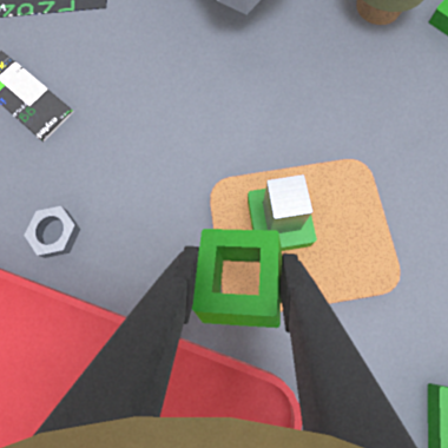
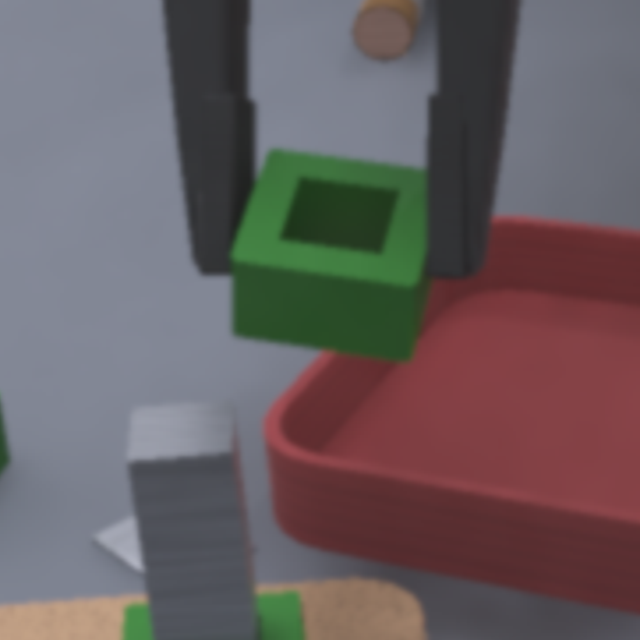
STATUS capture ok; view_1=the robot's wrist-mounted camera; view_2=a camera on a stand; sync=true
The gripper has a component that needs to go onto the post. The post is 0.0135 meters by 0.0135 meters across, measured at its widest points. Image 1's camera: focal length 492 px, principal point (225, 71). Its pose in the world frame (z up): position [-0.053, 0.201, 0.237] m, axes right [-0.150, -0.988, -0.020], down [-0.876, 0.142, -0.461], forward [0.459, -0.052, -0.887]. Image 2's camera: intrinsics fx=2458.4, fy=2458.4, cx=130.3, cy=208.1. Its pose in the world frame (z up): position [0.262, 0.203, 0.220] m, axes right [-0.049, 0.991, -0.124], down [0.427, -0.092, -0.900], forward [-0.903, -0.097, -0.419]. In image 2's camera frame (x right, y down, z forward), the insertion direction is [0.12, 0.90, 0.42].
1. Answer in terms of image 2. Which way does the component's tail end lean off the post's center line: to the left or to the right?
right
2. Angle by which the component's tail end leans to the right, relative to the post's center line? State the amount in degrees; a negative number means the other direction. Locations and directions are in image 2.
5
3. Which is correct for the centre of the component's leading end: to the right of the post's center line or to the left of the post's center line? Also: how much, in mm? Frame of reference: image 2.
right, 23 mm
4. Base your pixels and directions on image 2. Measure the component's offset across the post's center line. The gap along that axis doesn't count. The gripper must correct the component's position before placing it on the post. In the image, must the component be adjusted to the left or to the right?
To the left
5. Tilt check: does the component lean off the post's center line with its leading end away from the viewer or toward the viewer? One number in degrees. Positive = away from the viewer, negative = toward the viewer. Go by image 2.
14
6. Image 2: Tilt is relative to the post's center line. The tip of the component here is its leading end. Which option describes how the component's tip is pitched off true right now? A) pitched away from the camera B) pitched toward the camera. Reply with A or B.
A
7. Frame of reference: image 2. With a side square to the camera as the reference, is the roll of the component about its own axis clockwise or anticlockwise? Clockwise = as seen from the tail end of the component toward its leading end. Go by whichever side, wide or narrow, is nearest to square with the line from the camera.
clockwise
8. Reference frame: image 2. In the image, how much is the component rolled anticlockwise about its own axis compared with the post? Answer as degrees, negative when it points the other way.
-13
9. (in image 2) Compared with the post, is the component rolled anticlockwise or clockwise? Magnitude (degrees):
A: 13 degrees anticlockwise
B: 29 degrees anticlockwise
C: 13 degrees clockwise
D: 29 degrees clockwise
C
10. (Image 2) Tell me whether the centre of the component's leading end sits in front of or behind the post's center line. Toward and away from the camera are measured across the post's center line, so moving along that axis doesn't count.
behind
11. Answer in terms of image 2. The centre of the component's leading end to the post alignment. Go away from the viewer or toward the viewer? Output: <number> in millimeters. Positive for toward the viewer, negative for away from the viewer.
25
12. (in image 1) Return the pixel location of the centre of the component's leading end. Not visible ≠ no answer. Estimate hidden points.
(242, 283)
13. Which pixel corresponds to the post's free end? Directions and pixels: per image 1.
(289, 196)
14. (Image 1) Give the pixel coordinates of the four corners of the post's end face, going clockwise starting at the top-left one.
(267, 180), (303, 175), (312, 212), (274, 218)
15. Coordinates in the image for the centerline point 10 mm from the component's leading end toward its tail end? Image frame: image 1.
(238, 273)
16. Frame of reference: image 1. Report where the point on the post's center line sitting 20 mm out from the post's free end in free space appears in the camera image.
(295, 181)
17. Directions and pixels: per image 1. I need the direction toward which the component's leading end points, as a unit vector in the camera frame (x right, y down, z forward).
[0.16, 0.64, 0.75]
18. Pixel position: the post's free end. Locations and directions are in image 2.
(181, 429)
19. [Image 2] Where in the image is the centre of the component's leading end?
(337, 292)
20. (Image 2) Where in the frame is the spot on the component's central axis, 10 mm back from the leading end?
(339, 236)
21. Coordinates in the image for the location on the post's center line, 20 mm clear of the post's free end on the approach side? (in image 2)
(162, 293)
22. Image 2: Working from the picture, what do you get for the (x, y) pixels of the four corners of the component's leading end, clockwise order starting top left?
(268, 224), (441, 248), (411, 365), (229, 337)
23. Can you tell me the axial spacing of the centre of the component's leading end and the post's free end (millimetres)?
4 mm
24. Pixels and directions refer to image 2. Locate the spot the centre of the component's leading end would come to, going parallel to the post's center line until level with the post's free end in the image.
(340, 320)
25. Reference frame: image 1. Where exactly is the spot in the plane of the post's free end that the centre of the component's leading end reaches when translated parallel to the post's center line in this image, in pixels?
(242, 284)
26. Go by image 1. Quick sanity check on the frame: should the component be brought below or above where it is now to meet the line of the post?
Above
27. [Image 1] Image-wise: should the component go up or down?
Up
